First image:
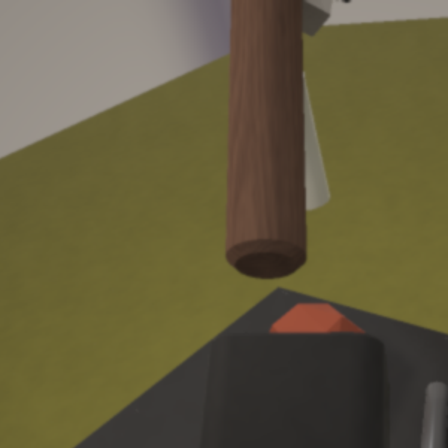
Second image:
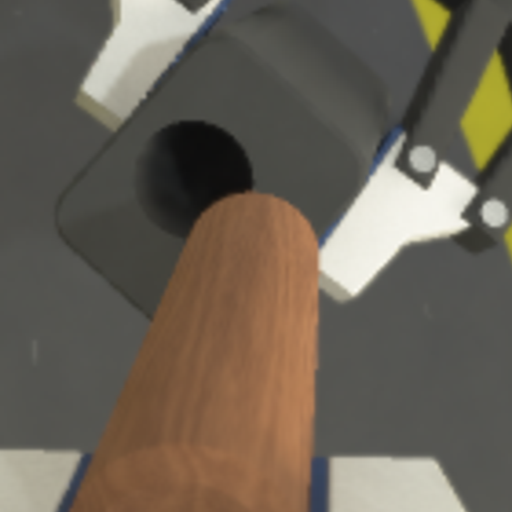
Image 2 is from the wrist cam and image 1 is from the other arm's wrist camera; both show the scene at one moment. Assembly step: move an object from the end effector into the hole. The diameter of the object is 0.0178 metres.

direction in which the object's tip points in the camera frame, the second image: [0.04, -0.15, 0.99]
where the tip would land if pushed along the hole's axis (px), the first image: (259, 361)
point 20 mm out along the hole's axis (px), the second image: (168, 205)
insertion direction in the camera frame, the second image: [0.12, -0.14, 0.98]
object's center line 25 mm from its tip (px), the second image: (242, 302)
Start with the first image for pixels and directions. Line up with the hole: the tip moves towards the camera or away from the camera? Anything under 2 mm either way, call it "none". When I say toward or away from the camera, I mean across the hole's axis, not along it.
none
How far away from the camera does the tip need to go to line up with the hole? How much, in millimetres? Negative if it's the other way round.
+0.8
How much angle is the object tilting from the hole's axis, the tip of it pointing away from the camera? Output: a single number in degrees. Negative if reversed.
+2
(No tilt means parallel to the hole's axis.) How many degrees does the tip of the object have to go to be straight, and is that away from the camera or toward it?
2°, toward the camera
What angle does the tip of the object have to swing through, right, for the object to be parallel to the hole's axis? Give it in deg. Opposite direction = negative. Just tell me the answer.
-4
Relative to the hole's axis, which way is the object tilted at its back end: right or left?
left
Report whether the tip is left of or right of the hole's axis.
left
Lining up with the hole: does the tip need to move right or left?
right
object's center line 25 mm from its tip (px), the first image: (266, 166)
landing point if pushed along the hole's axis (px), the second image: (272, 222)
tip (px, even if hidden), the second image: (253, 255)
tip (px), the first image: (266, 266)
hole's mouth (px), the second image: (193, 180)
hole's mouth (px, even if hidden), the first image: (322, 365)
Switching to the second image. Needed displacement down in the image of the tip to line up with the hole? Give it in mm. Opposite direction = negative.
-6.1
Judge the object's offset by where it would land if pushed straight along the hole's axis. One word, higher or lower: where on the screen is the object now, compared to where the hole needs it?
lower
